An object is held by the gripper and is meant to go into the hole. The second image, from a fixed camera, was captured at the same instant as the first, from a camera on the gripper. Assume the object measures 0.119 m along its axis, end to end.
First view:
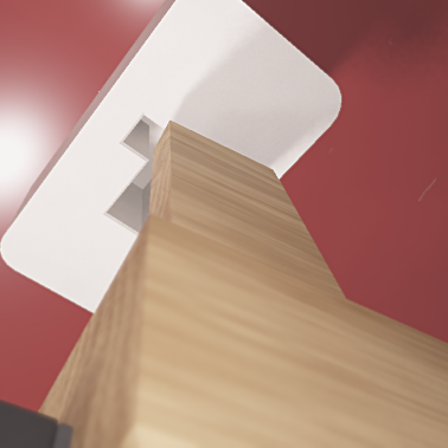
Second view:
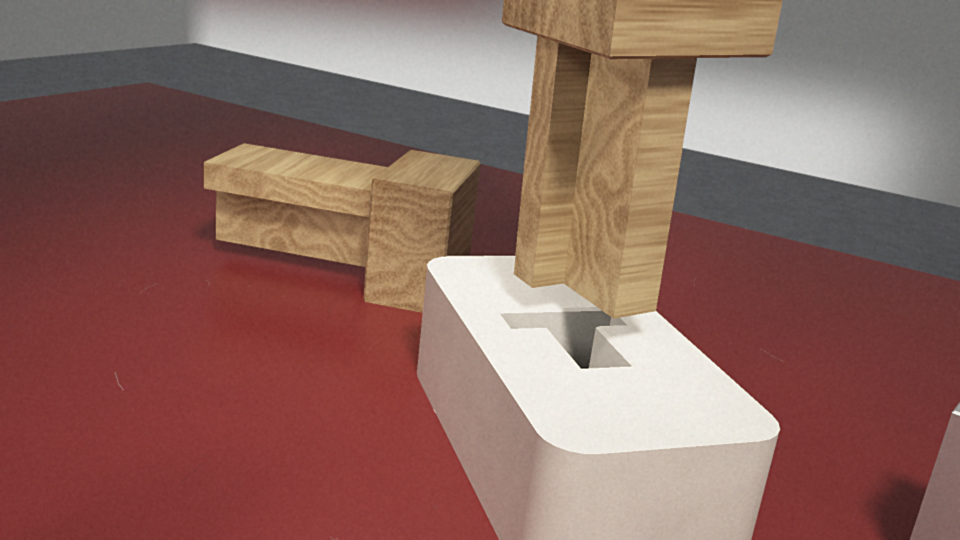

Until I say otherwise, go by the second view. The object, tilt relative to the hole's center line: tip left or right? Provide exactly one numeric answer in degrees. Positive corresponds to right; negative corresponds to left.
2

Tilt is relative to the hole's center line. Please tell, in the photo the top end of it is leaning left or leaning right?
left
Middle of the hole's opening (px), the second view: [581, 335]
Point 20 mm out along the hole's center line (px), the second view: [590, 279]

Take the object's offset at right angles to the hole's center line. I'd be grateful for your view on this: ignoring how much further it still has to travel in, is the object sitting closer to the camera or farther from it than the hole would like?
farther

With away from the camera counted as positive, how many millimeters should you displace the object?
-14.5 mm
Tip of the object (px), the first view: [194, 192]
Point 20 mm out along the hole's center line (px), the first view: [155, 213]

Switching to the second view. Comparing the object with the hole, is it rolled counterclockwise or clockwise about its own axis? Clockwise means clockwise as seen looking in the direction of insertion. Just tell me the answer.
Counterclockwise
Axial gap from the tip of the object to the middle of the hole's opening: 11.2 mm
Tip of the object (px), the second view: [597, 290]
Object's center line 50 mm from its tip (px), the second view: [617, 145]
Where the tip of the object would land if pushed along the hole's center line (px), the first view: [191, 179]

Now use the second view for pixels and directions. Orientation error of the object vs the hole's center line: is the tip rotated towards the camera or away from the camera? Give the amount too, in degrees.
Away, 1°

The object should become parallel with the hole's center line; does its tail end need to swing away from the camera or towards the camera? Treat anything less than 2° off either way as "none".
none
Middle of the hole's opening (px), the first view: [155, 187]
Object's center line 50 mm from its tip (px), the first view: [206, 279]
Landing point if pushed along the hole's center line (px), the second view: [592, 320]

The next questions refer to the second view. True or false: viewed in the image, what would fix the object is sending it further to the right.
False
